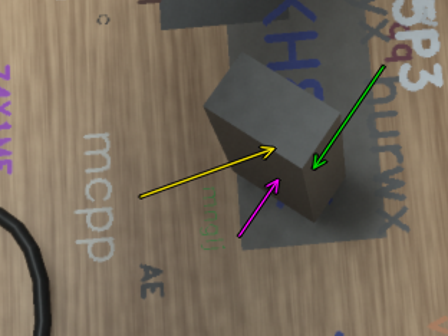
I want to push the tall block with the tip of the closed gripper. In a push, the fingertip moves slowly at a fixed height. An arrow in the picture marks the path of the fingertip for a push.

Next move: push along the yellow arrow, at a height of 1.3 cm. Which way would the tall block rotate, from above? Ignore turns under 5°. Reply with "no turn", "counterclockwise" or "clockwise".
clockwise
